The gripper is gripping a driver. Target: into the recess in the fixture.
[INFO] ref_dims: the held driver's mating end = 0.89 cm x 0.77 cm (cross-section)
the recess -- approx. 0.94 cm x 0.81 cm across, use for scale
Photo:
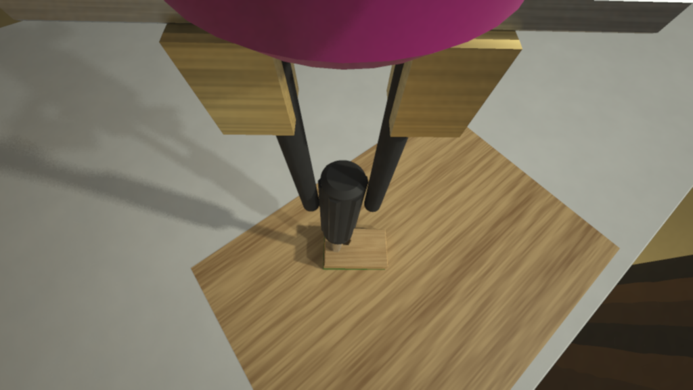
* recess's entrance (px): (345, 240)
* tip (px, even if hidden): (336, 247)
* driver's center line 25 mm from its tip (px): (336, 239)
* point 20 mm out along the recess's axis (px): (348, 234)
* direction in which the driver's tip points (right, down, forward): [-0.07, 0.46, 0.89]
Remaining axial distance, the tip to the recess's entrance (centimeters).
Unclear at this size: roughly 0.00 to 2.20 cm. A closer look would help.
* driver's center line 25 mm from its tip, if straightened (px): (338, 240)
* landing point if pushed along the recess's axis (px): (335, 248)
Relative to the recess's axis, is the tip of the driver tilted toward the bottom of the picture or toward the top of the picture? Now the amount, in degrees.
2° down
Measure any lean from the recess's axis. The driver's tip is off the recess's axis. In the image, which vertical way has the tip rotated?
Down
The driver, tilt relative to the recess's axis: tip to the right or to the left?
right
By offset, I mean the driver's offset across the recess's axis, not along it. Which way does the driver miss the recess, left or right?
left
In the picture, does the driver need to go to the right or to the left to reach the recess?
It needs to go to the right.
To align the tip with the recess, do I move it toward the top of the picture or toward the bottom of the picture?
up
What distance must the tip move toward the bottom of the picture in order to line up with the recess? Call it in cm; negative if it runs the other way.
-0.78
